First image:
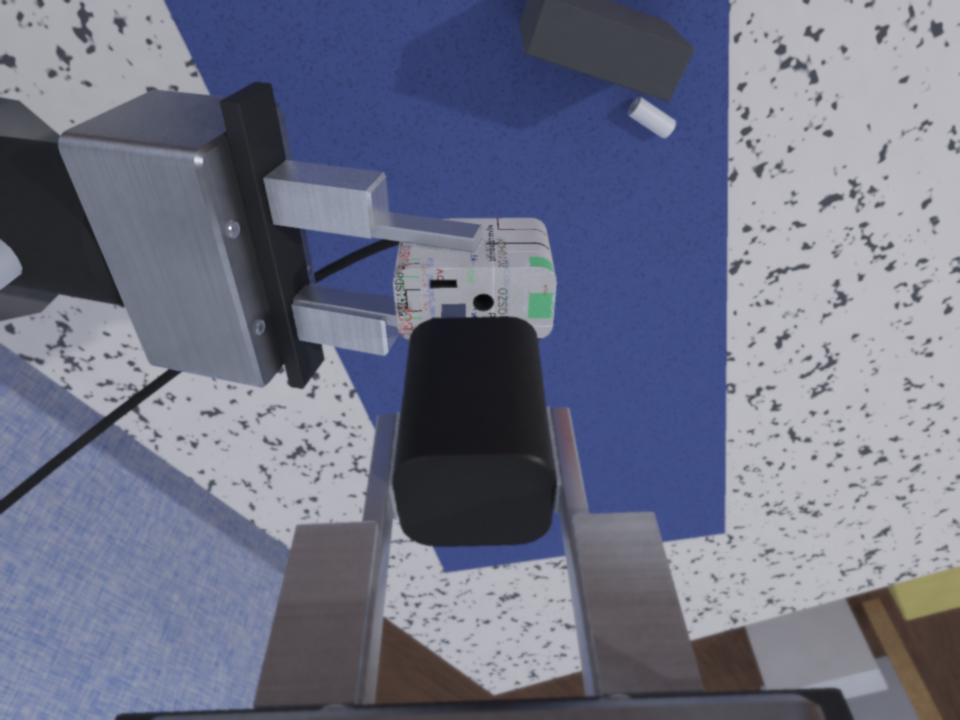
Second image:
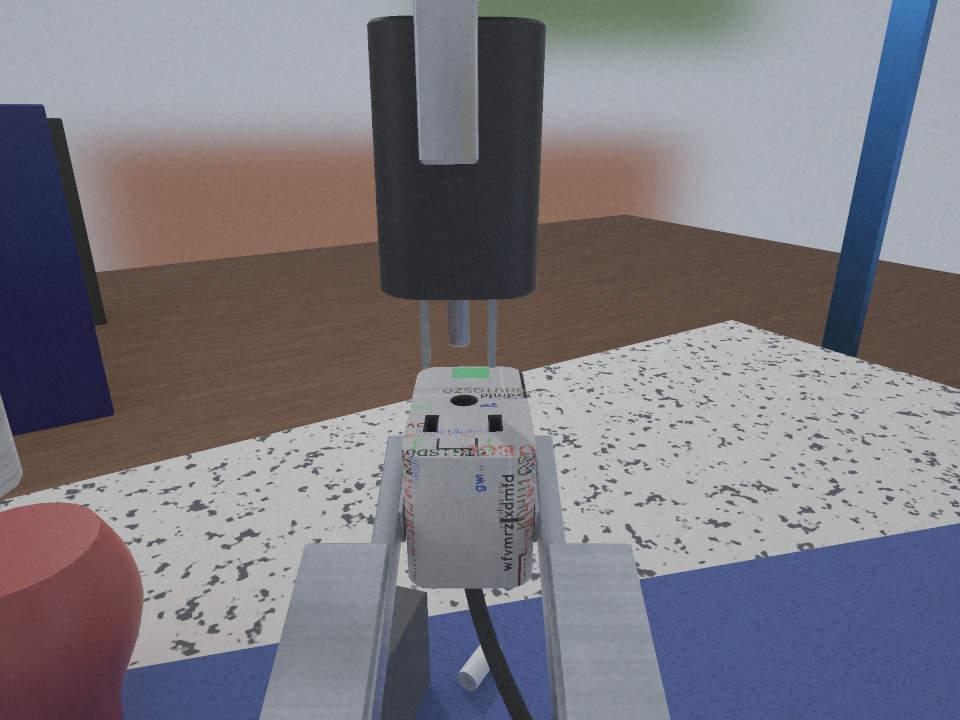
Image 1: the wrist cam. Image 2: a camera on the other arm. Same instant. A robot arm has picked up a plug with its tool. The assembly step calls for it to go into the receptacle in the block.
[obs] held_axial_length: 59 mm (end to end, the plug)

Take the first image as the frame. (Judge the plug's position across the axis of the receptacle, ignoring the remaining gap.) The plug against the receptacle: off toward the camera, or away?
toward the camera
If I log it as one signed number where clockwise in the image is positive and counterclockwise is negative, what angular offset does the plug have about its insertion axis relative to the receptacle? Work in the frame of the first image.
-2°
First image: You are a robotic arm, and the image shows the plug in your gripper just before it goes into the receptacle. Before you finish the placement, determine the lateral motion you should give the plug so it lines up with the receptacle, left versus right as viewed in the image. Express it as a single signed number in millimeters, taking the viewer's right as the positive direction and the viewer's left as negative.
-3.3 mm
